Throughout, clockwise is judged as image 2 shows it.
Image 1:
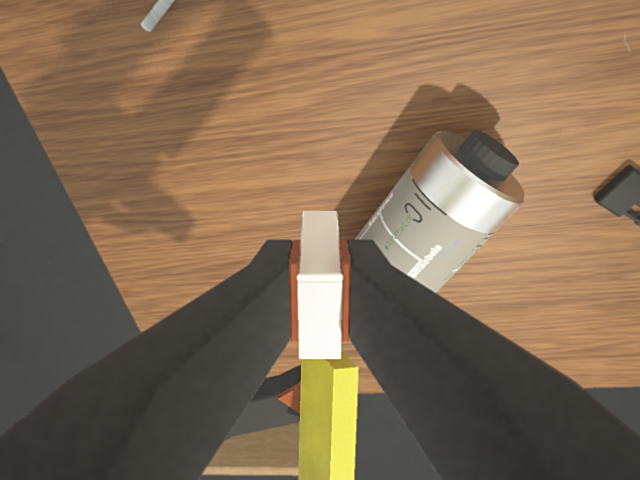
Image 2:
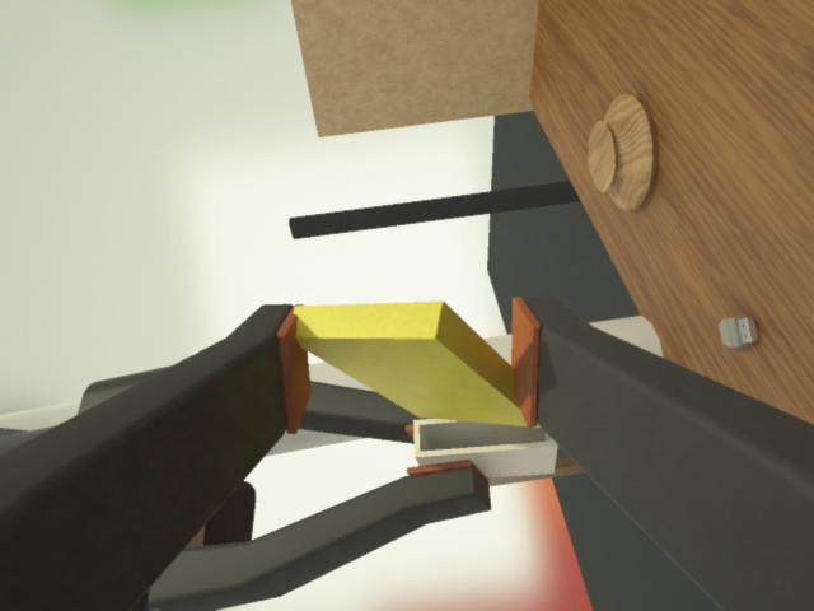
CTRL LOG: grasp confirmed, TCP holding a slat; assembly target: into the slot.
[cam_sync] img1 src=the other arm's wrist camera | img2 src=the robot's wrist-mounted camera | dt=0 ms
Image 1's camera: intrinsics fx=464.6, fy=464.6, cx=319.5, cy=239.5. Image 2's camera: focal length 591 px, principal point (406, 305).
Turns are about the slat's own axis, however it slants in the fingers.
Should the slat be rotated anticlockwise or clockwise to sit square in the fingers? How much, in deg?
16° anticlockwise

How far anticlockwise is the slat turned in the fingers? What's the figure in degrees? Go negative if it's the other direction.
-16
